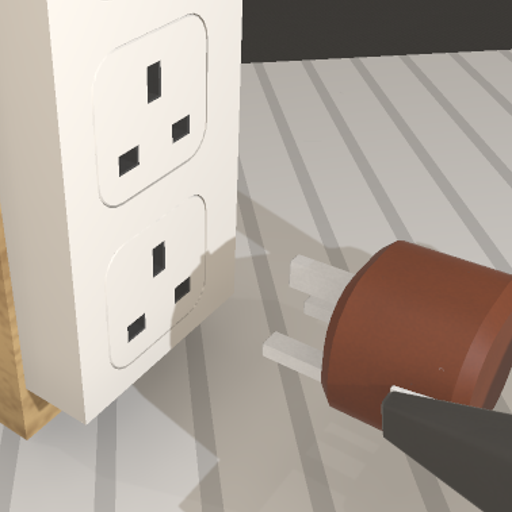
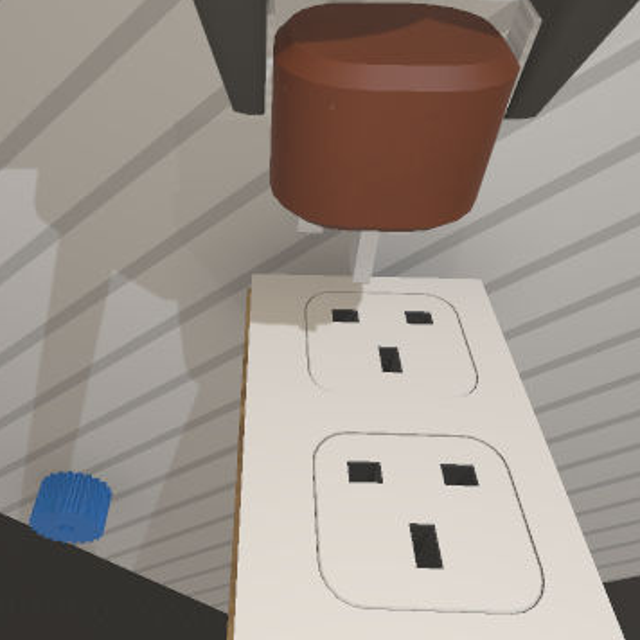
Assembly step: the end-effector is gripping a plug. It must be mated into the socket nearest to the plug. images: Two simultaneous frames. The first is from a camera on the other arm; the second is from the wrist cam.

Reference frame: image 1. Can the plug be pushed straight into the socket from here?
Not yet. Move the plug 10.5 mm down in the image and 8.7 mm toward the camera. Then push it straight in.
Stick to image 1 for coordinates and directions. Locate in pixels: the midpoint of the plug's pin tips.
(290, 293)
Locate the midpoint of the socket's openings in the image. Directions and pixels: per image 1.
(159, 281)
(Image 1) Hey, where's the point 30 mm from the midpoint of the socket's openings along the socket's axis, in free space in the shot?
(253, 321)
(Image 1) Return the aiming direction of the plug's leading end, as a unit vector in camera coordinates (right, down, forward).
[-0.73, -0.28, 0.62]
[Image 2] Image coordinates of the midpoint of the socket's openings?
(386, 339)
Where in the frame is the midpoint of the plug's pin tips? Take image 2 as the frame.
(355, 253)
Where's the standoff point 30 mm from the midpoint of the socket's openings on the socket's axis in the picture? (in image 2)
(407, 258)
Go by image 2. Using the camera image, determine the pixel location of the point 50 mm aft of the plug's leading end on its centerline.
(393, 34)
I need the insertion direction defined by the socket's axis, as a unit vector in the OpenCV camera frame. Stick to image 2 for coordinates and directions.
[0.00, 0.71, 0.70]
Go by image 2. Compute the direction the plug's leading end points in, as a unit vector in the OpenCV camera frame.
[0.00, 0.71, 0.70]
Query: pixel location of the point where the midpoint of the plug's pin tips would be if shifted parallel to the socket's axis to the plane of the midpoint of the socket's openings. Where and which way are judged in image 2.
(340, 344)
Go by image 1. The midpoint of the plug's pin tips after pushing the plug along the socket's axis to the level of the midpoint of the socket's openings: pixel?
(187, 252)
